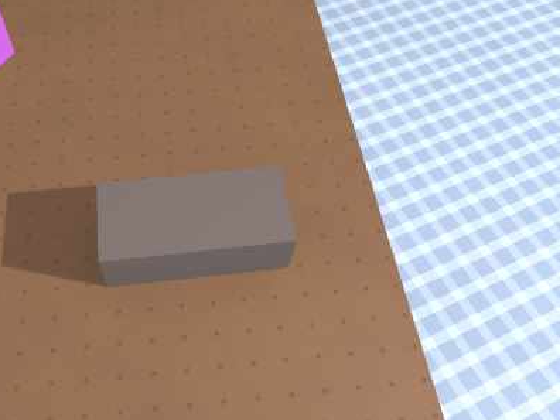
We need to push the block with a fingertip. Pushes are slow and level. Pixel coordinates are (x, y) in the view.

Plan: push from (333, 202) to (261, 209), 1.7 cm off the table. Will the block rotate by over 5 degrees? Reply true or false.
false
